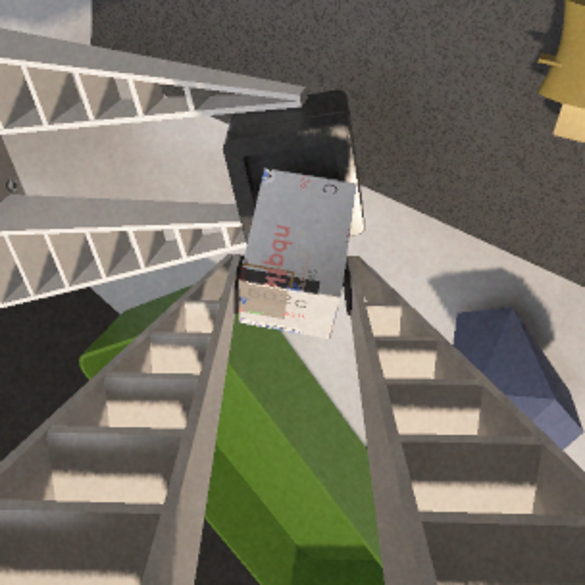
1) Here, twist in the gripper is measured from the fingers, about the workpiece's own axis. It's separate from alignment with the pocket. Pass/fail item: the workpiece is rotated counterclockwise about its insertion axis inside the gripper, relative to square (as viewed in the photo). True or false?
False
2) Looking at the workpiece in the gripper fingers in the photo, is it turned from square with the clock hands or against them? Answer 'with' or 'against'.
with
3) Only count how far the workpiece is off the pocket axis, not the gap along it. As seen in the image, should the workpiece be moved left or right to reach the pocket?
Left
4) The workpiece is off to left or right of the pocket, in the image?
Right
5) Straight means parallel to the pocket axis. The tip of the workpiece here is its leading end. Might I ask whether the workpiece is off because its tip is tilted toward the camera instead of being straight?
Yes
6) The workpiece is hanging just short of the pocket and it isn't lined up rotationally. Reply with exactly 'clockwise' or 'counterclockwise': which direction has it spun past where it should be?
clockwise
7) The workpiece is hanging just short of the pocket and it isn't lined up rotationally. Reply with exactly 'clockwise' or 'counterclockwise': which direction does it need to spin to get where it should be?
counterclockwise
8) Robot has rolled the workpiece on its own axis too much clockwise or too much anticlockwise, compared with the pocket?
clockwise
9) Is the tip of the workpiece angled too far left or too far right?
Too far right
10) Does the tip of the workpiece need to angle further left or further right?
Further left
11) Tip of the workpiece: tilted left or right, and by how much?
Right by 7°
